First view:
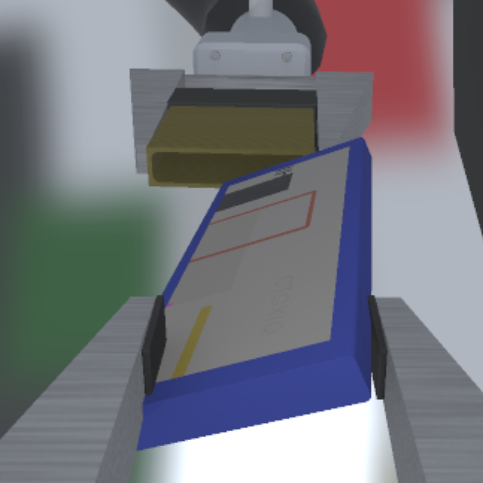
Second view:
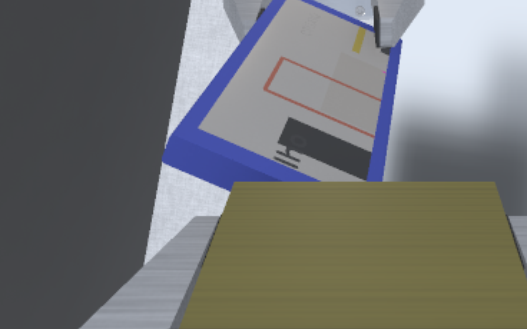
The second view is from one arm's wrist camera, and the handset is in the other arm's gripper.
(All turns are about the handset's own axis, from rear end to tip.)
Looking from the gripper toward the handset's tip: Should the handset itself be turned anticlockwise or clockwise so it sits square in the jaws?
Clockwise
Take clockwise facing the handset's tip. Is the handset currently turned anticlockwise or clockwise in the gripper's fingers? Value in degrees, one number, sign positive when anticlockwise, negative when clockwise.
-23.1
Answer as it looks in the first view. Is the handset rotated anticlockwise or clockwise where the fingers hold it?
Anticlockwise
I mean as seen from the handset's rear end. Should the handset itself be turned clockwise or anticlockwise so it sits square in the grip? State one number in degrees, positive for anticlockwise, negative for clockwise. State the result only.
-23.1
